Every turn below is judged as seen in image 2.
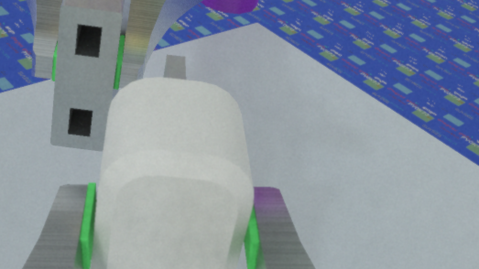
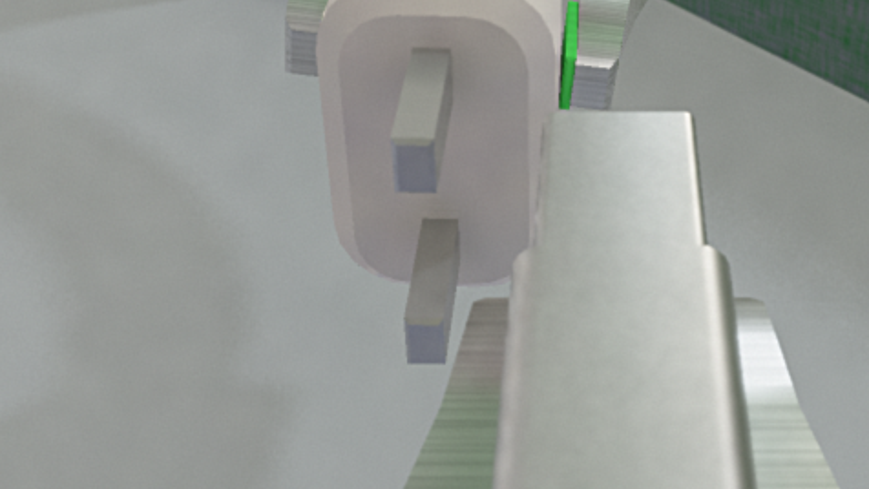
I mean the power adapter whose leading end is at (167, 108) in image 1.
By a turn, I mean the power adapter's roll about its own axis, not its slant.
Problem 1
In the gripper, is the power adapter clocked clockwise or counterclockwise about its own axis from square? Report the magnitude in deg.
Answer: Counterclockwise, 6 degrees

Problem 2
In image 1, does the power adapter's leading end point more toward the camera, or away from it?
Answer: Away

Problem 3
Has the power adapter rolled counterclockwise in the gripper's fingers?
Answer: Yes
